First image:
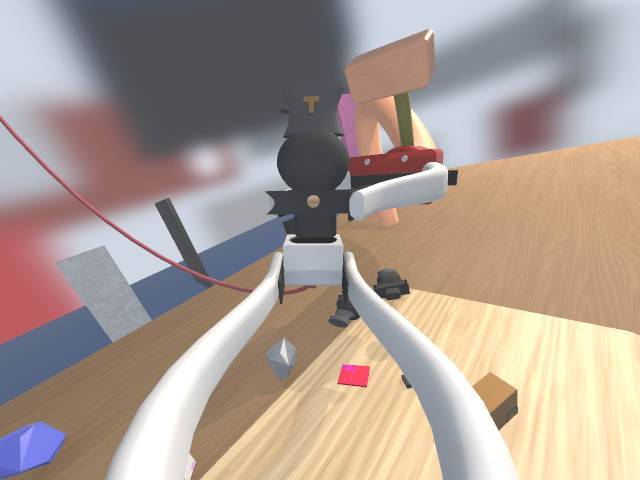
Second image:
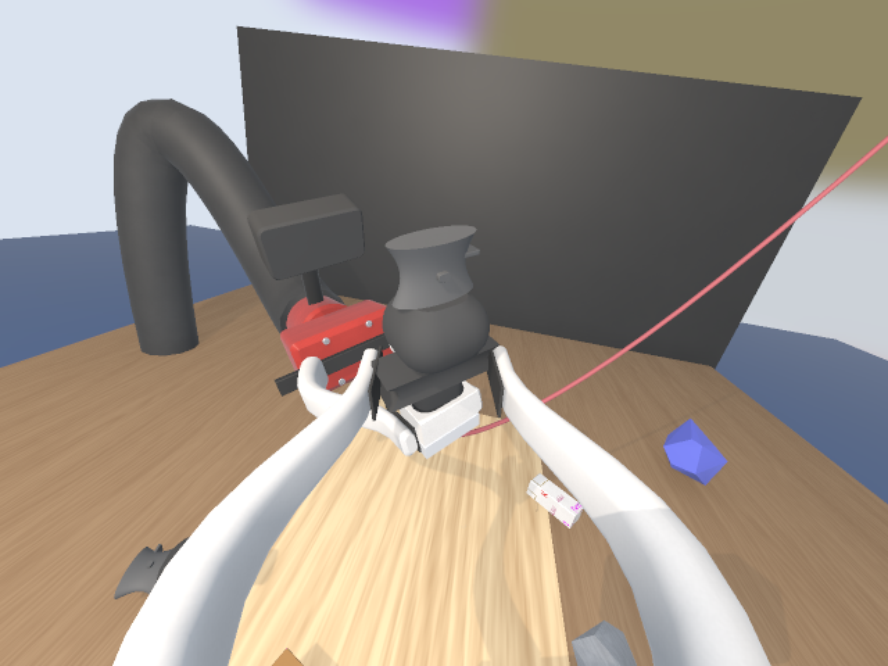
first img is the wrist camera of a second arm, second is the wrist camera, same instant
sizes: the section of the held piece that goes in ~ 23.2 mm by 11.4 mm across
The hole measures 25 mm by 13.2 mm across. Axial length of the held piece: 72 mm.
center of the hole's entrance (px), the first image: [313, 239]
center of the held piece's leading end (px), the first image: [315, 235]
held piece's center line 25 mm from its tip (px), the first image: [314, 190]
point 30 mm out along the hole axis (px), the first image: [313, 183]
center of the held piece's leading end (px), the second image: [437, 396]
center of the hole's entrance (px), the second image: [437, 394]
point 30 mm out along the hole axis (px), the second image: [430, 340]
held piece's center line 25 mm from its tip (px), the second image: [436, 353]
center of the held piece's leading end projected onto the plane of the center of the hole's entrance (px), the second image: [437, 398]
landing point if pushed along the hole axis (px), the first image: [315, 238]
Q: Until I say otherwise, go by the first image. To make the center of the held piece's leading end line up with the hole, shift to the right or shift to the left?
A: left
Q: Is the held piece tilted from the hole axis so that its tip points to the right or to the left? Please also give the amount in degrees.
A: right, 1.3 degrees
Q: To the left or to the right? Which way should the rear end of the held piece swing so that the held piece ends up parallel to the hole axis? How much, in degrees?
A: right, 1.3 degrees
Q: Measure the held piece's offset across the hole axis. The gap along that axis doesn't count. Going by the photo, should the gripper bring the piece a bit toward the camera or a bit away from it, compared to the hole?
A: A bit toward the camera, 2.1 mm.
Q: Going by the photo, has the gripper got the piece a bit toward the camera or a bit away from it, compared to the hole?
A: A bit away from the camera, 2.1 mm.
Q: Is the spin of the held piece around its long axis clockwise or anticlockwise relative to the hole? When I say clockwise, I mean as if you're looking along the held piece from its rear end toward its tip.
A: clockwise
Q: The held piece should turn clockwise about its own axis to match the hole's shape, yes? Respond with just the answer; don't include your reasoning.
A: no
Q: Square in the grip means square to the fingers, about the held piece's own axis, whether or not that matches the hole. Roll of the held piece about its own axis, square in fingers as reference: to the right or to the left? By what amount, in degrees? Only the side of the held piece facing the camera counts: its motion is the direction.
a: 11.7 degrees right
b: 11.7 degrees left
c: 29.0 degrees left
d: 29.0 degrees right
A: d
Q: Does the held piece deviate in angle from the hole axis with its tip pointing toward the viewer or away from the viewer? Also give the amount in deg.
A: toward, 5.5 degrees
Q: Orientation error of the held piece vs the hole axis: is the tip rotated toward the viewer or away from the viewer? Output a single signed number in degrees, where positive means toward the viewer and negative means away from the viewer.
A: 5.5
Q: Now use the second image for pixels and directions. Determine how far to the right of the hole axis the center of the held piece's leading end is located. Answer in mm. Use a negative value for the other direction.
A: -0.2
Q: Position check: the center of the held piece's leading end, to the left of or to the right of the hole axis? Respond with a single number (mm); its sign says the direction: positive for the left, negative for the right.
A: 0.2
